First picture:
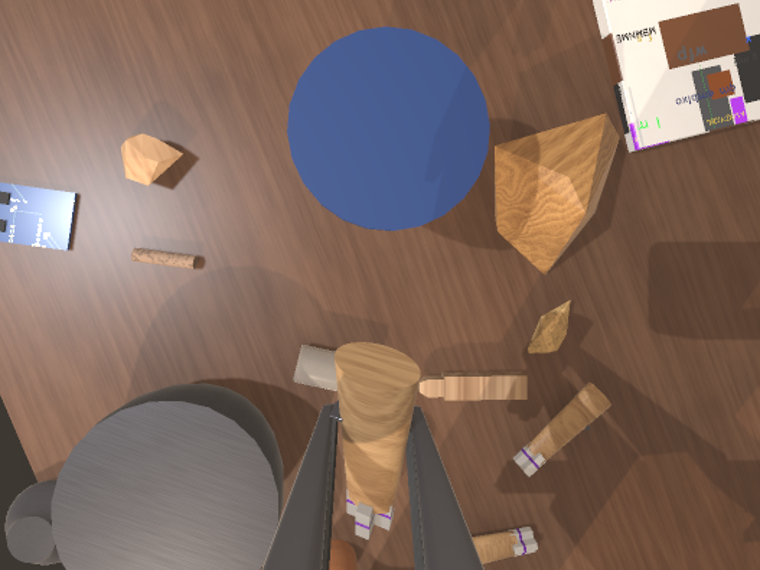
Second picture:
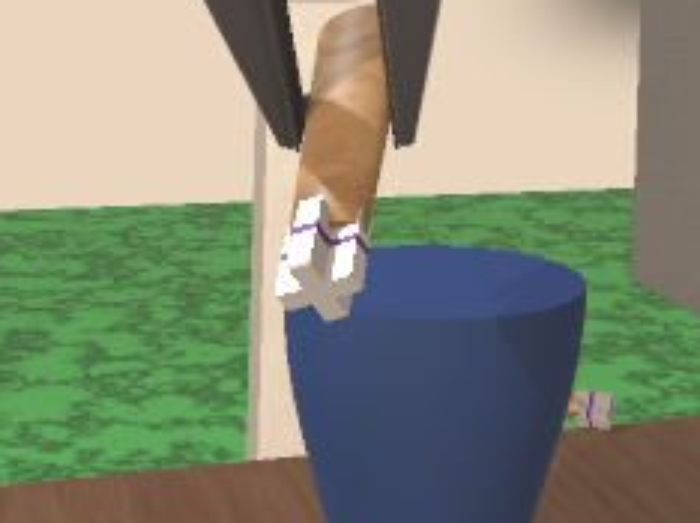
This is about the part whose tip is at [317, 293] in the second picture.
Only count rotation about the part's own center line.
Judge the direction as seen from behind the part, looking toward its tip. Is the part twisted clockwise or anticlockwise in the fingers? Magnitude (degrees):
Clockwise, 20.3°

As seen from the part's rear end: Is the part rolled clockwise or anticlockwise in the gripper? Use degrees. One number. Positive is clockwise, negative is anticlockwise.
+20.3

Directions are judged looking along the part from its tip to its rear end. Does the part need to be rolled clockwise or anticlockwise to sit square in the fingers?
Clockwise

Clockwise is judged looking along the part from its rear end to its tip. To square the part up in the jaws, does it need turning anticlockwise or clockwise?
Anticlockwise
